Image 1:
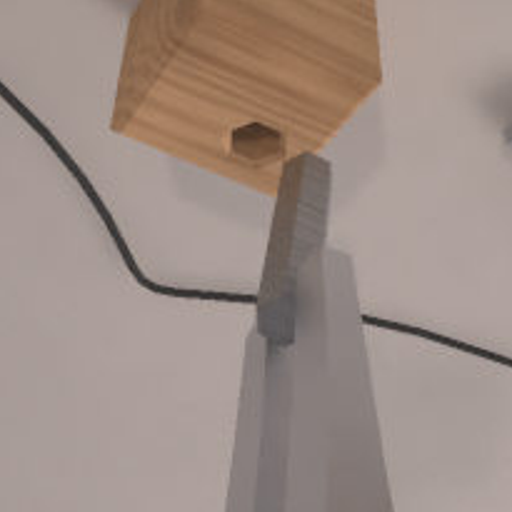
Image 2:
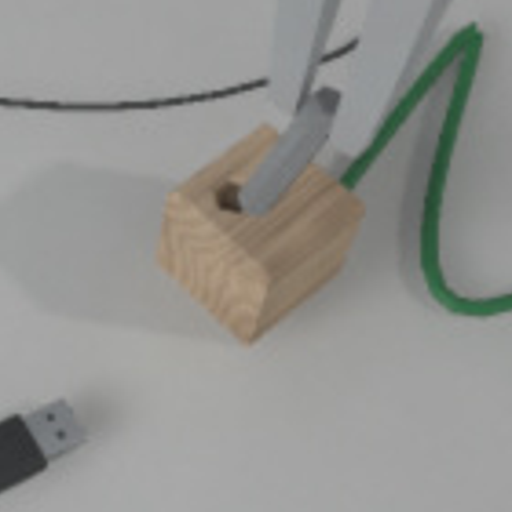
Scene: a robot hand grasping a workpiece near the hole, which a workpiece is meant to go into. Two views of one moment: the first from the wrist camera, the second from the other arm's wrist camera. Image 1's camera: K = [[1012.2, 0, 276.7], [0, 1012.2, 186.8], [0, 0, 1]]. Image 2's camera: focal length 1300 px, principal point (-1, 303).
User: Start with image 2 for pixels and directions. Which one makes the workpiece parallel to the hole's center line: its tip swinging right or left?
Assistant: Right
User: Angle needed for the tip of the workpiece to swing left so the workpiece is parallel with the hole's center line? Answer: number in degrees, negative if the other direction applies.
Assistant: -15
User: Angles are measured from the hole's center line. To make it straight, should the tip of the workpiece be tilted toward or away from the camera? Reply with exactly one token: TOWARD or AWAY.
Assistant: AWAY
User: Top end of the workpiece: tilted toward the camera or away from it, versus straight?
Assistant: Away
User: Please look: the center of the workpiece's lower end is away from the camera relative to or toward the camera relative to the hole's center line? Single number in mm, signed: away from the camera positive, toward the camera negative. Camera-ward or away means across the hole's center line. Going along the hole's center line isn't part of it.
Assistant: -9.2
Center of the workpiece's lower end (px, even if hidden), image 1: (307, 172)
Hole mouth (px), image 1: (254, 145)
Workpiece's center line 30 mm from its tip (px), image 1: (291, 284)
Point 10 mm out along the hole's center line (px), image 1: (253, 187)
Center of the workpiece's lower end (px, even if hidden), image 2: (253, 203)
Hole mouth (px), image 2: (234, 194)
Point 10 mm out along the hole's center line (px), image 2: (240, 170)
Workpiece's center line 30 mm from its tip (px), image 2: (313, 125)
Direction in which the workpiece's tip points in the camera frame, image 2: [-0.26, 0.49, 0.84]
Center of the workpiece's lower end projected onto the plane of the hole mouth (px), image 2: (246, 230)
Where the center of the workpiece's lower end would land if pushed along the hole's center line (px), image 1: (307, 125)
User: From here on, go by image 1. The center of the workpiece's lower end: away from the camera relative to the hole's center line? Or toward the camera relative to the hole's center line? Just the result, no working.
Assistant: Toward
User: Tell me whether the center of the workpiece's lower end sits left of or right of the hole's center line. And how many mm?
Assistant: Right, 9.1 mm
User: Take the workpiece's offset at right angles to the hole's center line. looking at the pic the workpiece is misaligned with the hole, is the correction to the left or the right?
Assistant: to the left
